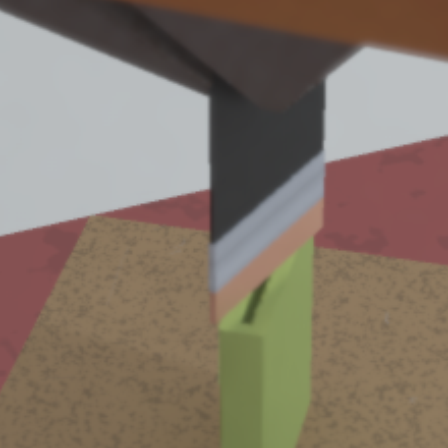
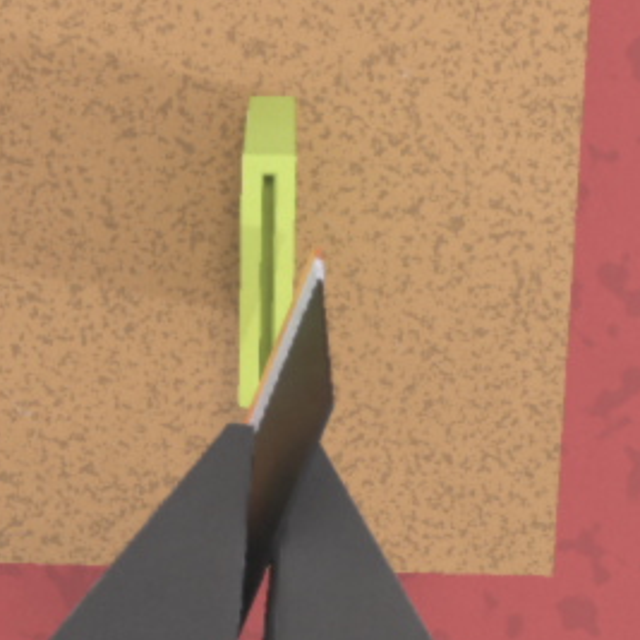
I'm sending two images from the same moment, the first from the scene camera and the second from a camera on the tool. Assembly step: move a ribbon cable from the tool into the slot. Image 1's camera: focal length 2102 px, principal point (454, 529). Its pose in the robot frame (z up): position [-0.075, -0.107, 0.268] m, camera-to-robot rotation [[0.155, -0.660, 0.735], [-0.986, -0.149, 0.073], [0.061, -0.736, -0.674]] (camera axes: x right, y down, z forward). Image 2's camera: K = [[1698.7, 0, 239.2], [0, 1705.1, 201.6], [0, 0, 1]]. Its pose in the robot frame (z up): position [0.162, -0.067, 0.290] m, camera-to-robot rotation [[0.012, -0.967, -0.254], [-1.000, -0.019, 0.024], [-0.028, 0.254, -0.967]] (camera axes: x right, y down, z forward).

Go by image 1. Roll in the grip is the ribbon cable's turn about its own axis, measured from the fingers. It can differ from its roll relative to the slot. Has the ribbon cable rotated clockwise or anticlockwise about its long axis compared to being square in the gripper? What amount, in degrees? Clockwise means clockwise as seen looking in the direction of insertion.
Clockwise, 13.5 deg
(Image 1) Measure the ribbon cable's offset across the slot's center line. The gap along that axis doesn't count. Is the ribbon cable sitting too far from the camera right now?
No
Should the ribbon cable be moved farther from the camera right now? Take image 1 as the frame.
Yes
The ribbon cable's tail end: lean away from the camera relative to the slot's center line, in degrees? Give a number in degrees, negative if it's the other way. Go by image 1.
-0.2
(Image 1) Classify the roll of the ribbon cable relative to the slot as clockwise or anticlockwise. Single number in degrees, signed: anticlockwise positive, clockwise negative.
-19.7
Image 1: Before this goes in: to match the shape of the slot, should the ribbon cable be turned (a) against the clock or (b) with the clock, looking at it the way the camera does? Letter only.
a
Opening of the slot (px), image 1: (268, 263)
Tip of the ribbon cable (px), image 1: (267, 273)
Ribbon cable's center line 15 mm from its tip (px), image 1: (269, 154)
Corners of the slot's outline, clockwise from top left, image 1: (283, 208), (294, 210), (251, 322), (239, 321)
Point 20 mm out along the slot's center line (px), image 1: (268, 106)
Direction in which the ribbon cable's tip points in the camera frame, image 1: [-0.07, 0.73, 0.68]
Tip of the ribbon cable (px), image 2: (277, 346)
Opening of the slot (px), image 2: (266, 283)
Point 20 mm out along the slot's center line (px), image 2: (263, 353)
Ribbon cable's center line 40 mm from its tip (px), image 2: (279, 528)
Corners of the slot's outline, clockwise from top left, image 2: (262, 174), (274, 174), (271, 389), (258, 389)
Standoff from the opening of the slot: 3 mm
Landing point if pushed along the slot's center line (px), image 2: (277, 337)
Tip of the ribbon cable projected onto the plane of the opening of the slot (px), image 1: (267, 293)
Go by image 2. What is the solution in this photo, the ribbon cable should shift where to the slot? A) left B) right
A
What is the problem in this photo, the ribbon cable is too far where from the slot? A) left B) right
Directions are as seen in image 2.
B
